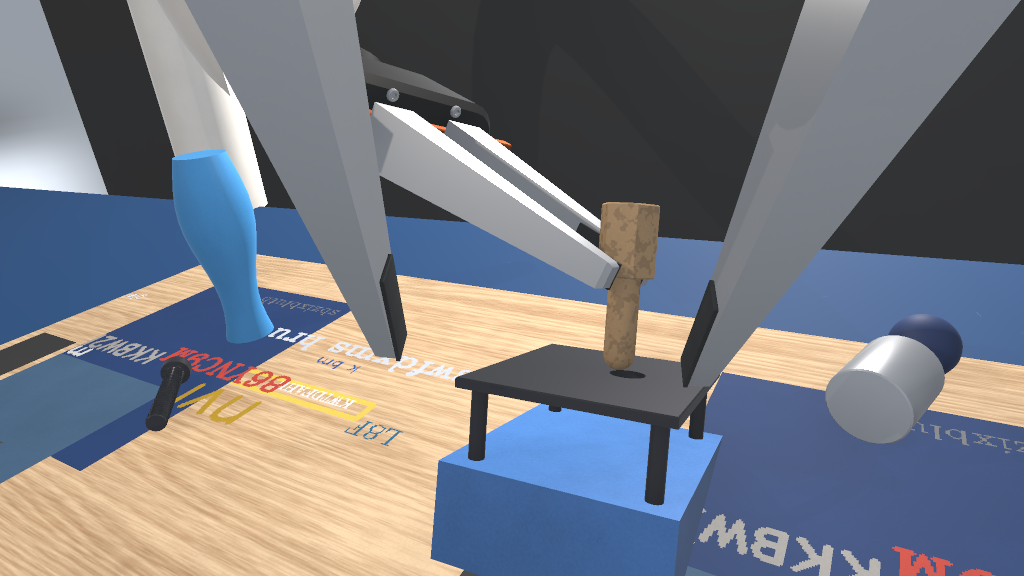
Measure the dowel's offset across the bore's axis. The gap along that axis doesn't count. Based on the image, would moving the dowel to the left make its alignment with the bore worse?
Yes
